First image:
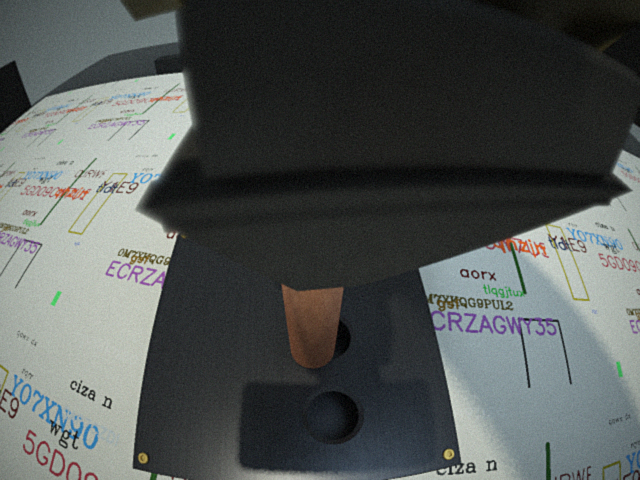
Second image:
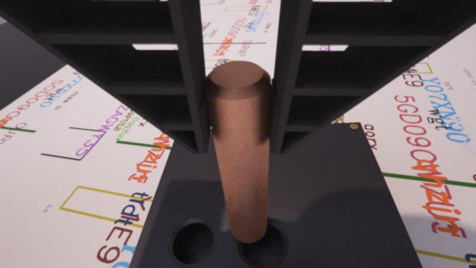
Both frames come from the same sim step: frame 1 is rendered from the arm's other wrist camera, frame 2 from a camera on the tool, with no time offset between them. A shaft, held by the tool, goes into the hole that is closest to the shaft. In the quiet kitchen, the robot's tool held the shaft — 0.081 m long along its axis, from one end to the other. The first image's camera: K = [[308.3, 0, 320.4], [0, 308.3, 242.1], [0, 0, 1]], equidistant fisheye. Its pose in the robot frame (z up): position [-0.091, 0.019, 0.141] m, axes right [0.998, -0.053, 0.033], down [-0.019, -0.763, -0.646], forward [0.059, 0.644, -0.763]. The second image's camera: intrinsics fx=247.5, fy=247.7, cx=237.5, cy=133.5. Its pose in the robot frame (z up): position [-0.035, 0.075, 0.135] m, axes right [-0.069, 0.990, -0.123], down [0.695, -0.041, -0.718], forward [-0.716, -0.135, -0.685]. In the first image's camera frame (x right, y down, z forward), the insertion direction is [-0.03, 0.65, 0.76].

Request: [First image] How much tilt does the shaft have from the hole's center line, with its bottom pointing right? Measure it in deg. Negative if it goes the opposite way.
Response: 0.8
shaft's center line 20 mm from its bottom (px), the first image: (312, 327)
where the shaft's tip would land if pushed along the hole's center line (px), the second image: (248, 228)
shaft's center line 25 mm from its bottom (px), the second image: (246, 197)
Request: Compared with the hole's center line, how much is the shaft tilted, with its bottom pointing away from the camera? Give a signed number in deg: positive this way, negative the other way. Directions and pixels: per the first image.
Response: -3.2
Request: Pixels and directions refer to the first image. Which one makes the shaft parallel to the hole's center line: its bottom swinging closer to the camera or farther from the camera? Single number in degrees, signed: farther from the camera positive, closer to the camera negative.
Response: 3.2
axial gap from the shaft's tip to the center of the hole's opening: 1.7 mm
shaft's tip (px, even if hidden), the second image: (248, 226)
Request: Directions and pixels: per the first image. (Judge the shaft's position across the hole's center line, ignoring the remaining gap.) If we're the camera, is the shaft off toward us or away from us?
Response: toward us
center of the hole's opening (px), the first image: (327, 336)
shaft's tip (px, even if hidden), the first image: (312, 350)
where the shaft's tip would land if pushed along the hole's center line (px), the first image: (312, 351)
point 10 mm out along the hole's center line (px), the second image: (261, 232)
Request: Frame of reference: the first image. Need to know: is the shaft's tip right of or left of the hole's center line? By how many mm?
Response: 5.7 mm left
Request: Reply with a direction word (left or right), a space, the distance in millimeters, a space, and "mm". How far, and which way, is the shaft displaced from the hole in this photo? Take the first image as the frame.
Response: left 5.7 mm
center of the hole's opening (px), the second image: (262, 242)
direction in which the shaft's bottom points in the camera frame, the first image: [-0.02, 0.69, 0.73]
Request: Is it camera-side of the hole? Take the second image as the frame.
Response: No.
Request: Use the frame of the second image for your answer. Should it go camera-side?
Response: Yes.
